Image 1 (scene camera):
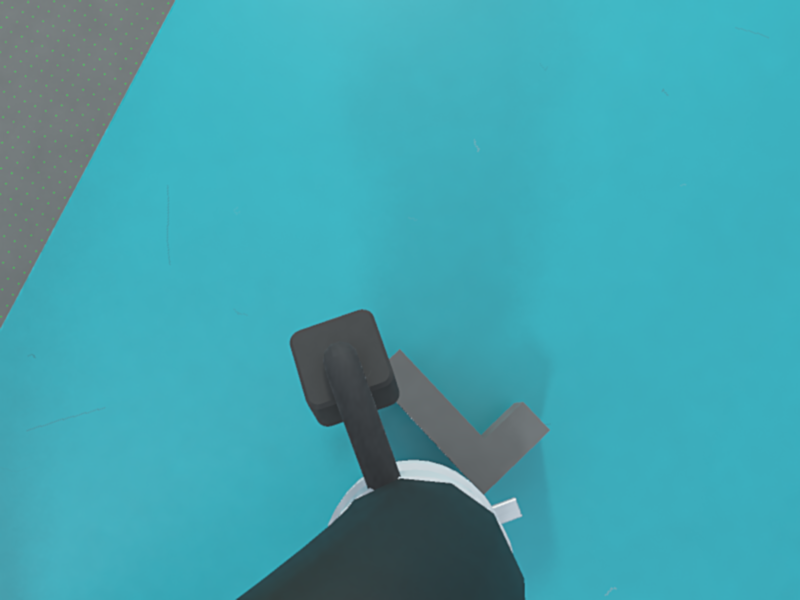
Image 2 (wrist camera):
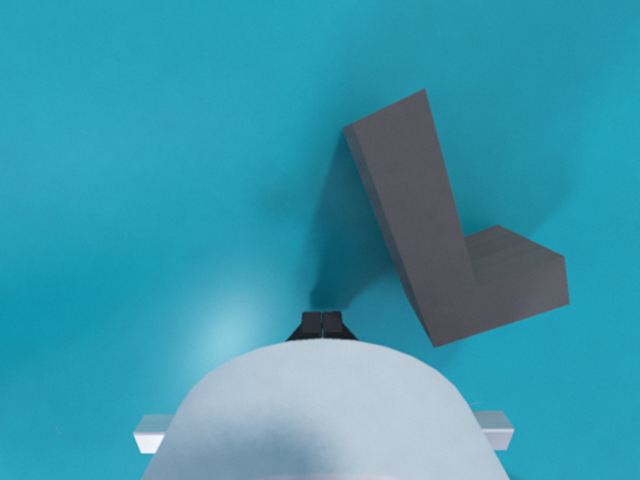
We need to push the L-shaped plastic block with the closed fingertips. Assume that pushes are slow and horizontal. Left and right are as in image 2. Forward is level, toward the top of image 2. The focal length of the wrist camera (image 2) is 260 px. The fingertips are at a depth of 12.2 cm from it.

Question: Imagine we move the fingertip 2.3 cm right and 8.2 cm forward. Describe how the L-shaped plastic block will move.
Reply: It slides, and turns clockwise by about 30° (seen from above).

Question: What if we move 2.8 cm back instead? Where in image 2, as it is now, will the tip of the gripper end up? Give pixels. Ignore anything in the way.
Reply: (321, 364)
